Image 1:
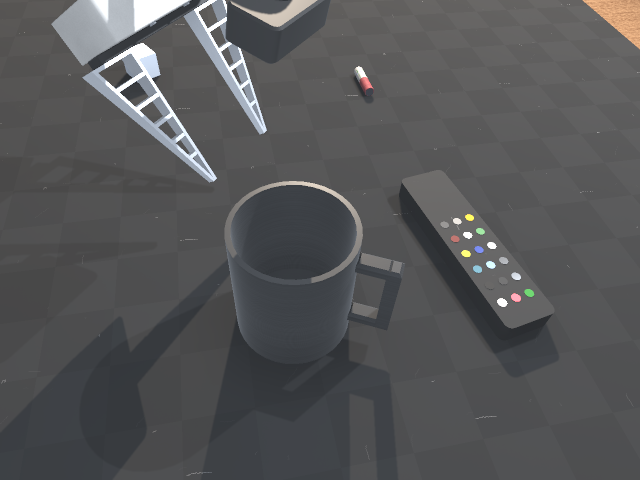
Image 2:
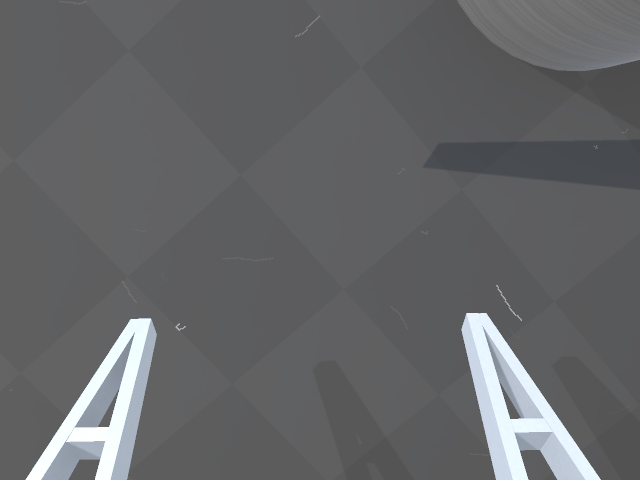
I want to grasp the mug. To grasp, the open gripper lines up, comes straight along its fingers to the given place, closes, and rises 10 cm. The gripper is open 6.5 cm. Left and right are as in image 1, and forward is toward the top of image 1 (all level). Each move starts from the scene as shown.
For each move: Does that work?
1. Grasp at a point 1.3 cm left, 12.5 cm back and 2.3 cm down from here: No
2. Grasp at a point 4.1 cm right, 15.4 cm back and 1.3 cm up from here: Yes
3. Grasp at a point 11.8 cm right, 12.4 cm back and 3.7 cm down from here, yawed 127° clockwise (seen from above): No
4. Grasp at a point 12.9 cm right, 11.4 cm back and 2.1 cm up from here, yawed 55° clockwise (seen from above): No
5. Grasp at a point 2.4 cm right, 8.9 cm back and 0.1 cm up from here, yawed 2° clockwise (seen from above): No
